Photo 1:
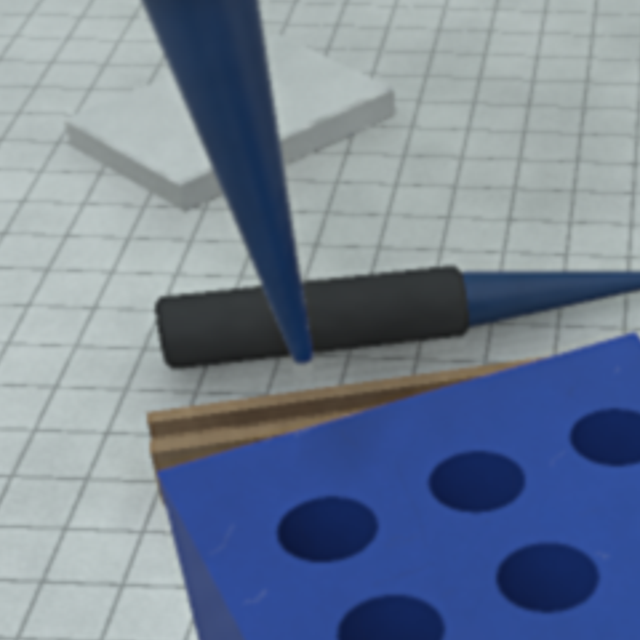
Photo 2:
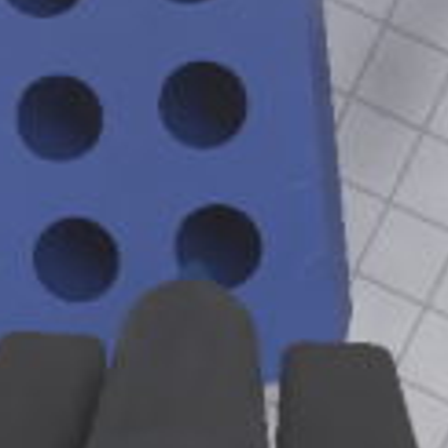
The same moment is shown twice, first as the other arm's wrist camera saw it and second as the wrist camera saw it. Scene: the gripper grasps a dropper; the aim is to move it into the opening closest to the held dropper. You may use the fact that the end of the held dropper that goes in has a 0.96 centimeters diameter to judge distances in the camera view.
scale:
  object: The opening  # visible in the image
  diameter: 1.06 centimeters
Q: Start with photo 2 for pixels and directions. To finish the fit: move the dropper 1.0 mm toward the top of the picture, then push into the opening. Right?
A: No. That move goes the wrong way. Swing the dropper's rear end 6° to the left, pivoting on its tip. Shift the dropper 1.0 mm toward the bottom of the picture. Then guide it straight in.
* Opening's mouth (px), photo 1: (327, 528)
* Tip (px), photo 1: (303, 358)
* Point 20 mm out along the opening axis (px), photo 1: (303, 372)
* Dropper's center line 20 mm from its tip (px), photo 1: (249, 169)
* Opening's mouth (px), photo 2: (218, 247)
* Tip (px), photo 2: (195, 269)
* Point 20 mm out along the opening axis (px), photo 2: (198, 274)
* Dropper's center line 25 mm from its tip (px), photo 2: (191, 314)
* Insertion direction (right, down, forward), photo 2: [0.08, -0.15, 0.99]
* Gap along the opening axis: 22.3 mm
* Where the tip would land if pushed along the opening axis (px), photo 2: (218, 239)
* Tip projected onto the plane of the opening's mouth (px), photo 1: (329, 534)
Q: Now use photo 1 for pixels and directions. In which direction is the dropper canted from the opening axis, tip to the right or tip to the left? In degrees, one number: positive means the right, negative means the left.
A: 6
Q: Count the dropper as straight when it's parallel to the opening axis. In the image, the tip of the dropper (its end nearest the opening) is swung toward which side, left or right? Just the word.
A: right
